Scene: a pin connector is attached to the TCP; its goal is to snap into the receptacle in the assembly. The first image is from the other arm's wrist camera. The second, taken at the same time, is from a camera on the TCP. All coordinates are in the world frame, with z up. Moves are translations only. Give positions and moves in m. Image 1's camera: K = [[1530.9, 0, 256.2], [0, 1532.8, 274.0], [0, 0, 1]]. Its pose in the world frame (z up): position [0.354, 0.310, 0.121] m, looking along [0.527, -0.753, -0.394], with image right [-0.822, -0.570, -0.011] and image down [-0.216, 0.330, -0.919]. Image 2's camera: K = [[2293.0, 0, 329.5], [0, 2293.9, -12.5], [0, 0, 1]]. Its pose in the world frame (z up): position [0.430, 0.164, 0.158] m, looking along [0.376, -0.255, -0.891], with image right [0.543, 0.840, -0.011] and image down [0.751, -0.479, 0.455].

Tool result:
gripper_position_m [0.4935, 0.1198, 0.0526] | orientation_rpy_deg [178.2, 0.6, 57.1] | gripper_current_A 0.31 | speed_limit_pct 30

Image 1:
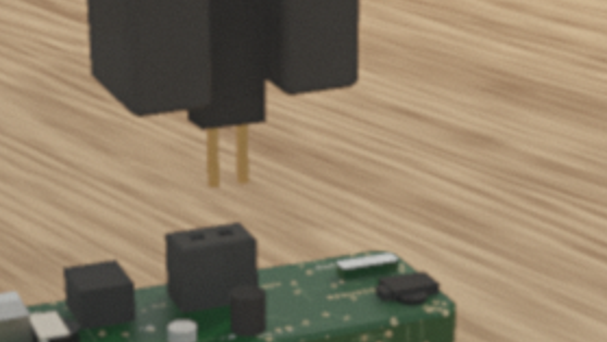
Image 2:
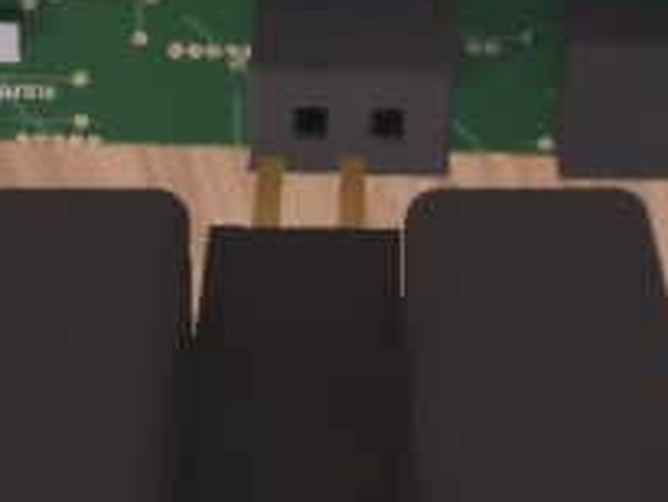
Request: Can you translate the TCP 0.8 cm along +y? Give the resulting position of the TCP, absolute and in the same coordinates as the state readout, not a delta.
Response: [0.4935, 0.1278, 0.0526]

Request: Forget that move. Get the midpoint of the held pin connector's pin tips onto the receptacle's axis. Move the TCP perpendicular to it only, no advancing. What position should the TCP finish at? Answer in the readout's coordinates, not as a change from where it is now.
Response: [0.4968, 0.1205, 0.0526]

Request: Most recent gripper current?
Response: 0.31 A
